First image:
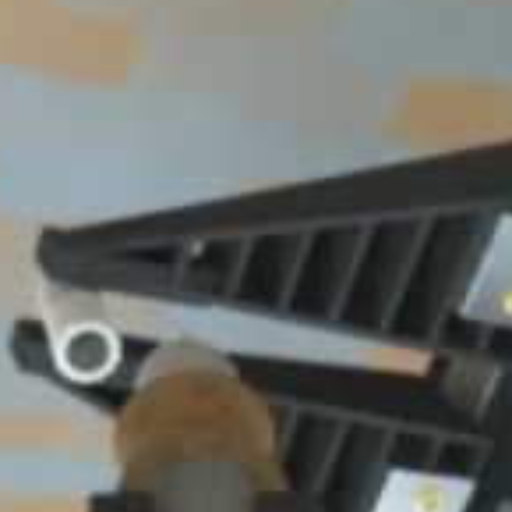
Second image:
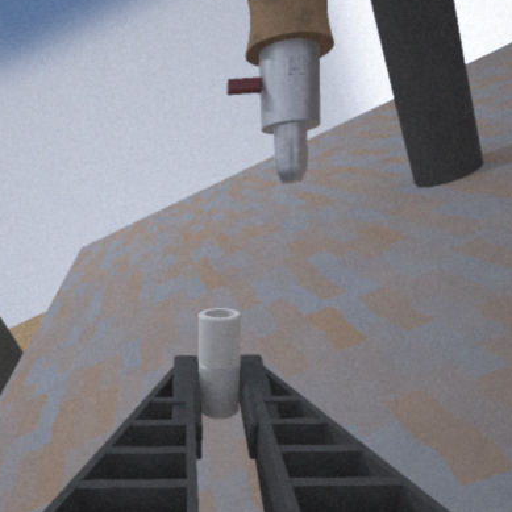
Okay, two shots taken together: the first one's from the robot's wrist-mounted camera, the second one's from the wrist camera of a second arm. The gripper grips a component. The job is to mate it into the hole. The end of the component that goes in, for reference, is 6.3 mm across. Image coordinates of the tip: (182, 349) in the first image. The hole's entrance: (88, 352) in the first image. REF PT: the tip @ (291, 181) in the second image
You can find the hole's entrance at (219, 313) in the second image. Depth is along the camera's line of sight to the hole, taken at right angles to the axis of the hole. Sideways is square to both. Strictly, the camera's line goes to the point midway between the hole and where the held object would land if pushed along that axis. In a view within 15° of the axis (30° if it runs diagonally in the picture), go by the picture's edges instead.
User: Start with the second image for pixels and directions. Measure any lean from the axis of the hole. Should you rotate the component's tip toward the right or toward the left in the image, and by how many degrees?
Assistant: Toward the left, 4°
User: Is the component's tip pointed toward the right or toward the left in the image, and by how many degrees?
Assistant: Toward the right, 4°
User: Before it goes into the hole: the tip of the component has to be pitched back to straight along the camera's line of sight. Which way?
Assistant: Away from the lens
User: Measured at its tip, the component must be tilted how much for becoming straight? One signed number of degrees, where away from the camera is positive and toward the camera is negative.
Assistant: +8°
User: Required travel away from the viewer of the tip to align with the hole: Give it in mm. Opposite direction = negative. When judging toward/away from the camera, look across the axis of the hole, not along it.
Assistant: 1.6
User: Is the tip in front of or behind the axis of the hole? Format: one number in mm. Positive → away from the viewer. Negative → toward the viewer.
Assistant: -1.6
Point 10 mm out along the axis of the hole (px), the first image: (98, 382)
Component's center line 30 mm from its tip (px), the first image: (197, 473)
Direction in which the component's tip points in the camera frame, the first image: [0.03, -0.44, 0.90]
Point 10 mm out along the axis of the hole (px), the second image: (220, 268)
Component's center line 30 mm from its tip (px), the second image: (288, 14)
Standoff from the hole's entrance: 27.5 mm
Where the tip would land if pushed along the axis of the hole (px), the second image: (284, 317)
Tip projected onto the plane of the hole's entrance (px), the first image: (140, 268)
